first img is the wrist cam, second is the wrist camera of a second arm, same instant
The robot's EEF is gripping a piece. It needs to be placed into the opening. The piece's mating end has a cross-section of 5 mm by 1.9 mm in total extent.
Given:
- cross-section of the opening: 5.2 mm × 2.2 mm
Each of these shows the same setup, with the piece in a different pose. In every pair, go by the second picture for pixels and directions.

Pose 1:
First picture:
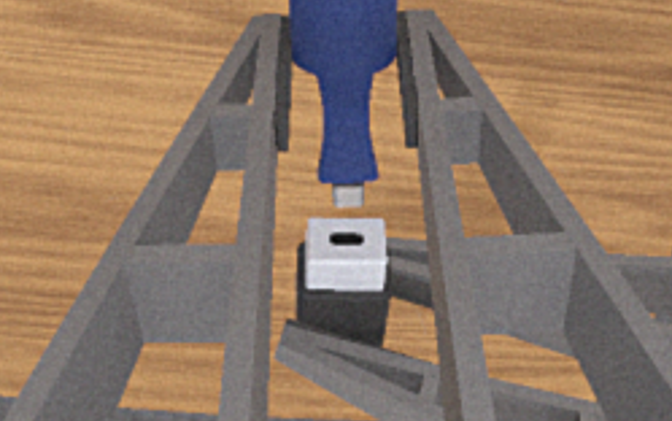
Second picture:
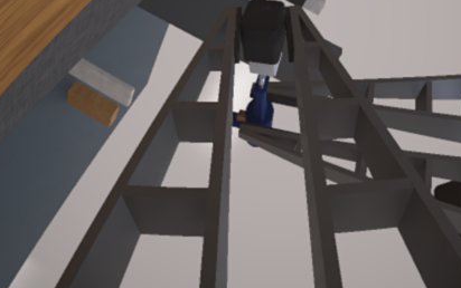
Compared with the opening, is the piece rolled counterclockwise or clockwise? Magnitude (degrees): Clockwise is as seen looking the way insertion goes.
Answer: Counterclockwise, 1°
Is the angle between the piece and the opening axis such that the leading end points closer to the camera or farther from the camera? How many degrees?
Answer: Closer, 6°
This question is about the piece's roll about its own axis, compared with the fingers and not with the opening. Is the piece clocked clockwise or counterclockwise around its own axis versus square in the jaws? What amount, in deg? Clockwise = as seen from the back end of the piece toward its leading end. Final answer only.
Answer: Counterclockwise, 1°
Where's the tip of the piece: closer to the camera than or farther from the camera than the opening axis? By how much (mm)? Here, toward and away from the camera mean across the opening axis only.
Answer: Farther, 0.5 mm

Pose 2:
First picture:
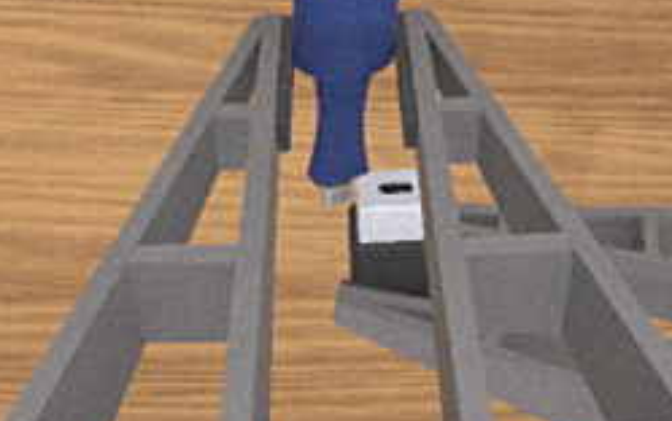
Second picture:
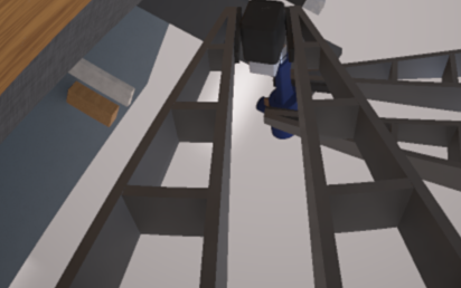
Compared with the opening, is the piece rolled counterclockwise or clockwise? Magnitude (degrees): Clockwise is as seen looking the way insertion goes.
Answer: Counterclockwise, 24°
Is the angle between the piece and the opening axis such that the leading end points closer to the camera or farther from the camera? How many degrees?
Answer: Farther, 4°
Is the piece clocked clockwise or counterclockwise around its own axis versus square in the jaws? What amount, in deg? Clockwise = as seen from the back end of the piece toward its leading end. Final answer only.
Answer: Counterclockwise, 25°
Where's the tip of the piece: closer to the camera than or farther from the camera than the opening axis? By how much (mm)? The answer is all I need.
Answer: Farther, 8.3 mm

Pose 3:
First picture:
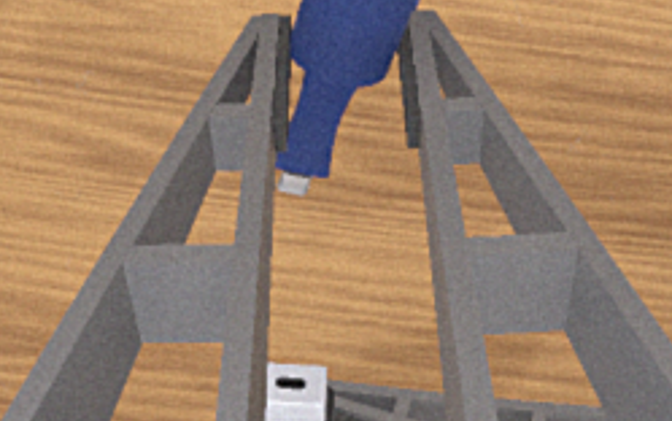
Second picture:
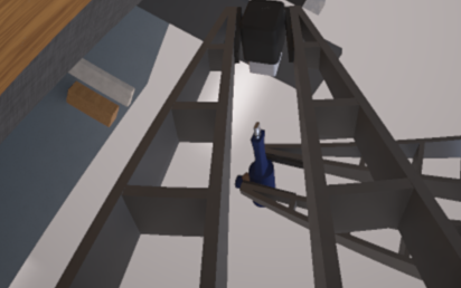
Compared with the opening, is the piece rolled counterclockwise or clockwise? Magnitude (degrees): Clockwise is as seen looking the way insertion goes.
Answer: Counterclockwise, 3°
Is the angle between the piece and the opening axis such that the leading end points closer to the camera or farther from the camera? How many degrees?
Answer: Farther, 16°
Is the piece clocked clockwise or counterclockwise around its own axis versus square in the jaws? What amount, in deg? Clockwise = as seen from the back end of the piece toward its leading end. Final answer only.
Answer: Clockwise, 2°
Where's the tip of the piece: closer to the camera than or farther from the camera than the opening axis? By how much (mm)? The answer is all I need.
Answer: Farther, 1.5 mm

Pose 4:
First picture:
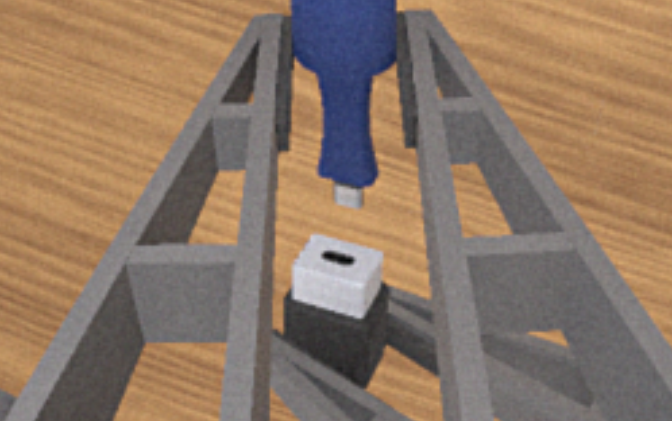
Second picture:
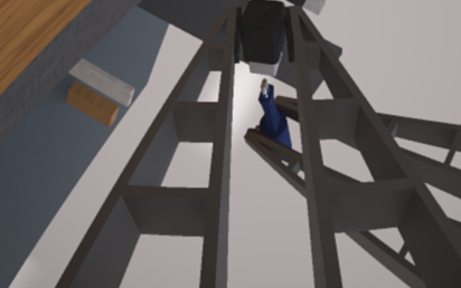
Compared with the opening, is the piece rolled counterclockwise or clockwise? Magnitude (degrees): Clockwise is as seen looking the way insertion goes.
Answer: 0°
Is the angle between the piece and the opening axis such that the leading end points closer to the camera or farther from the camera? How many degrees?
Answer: 0°
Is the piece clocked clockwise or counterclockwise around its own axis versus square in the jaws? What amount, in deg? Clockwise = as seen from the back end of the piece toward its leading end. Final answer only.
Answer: Clockwise, 23°
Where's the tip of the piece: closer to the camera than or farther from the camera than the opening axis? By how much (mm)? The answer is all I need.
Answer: Closer, 0.5 mm

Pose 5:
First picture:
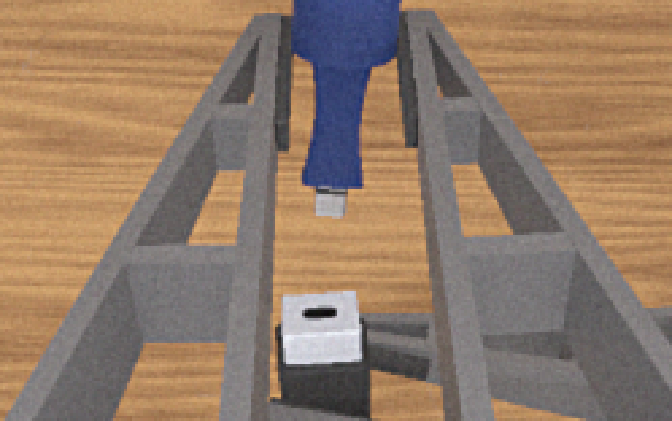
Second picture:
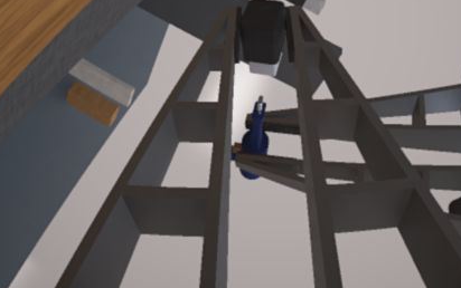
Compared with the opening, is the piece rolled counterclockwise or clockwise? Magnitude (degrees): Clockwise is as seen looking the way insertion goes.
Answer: Clockwise, 3°
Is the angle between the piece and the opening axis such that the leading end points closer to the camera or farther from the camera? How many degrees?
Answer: Farther, 4°
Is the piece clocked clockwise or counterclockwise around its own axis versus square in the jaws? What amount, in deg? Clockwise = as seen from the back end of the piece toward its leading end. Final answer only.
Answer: 0°
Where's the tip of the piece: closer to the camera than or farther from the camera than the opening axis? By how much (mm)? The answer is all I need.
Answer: Closer, 1.5 mm

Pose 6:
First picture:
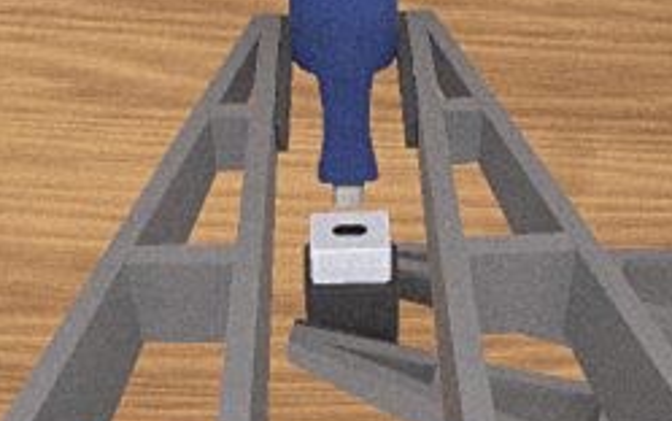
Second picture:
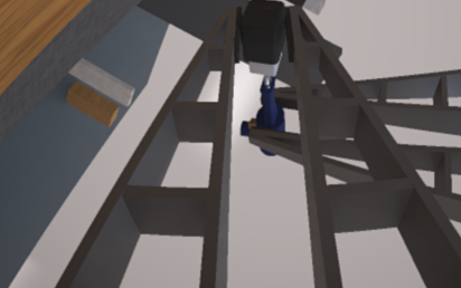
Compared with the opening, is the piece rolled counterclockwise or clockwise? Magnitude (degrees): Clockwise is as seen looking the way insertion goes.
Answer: 0°
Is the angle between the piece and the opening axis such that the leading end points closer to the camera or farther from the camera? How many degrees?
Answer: 0°
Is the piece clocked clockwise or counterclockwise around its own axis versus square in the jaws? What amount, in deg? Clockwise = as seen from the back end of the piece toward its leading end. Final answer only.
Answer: 0°
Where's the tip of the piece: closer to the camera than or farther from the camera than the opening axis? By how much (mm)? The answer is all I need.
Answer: 0.0 mm
